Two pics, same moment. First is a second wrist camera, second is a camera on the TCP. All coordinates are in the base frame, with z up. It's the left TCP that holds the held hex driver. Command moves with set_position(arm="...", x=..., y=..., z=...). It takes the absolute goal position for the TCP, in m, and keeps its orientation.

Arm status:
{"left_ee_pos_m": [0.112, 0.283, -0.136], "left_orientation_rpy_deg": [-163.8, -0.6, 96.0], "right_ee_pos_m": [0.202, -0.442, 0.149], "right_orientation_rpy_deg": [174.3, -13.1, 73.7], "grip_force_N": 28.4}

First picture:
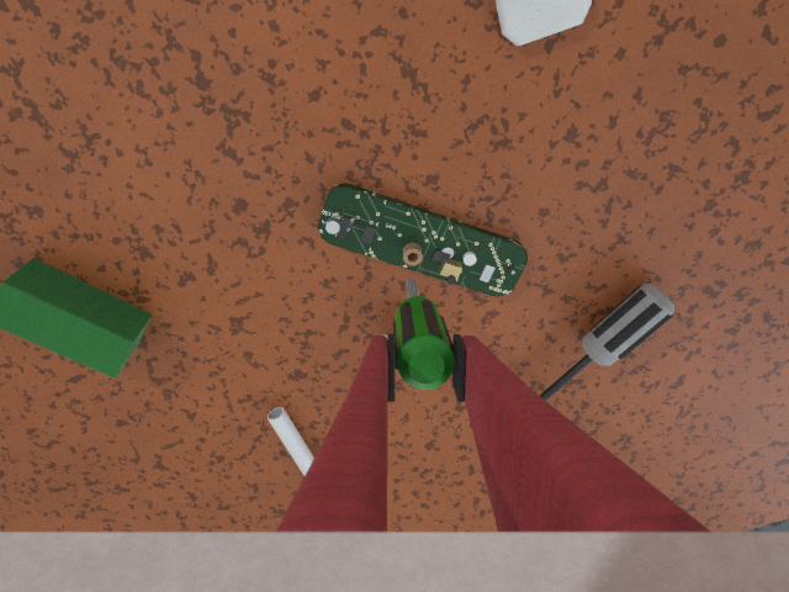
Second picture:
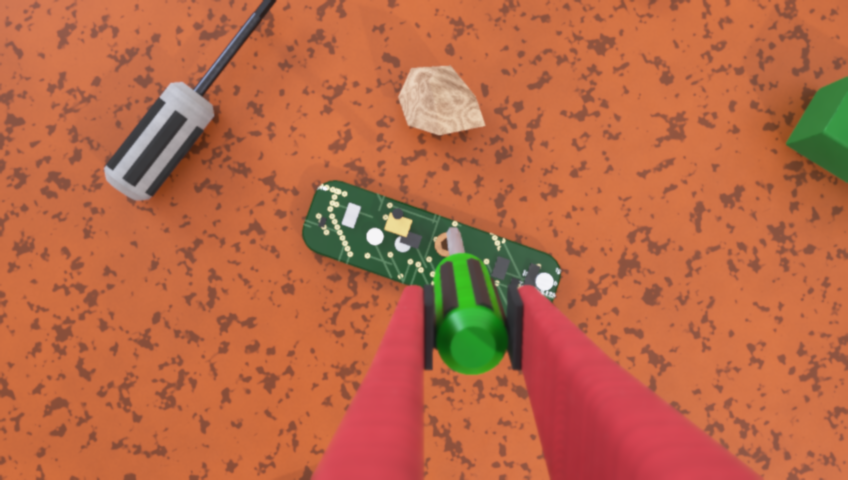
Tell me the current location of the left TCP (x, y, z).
[0.112, 0.283, -0.136]
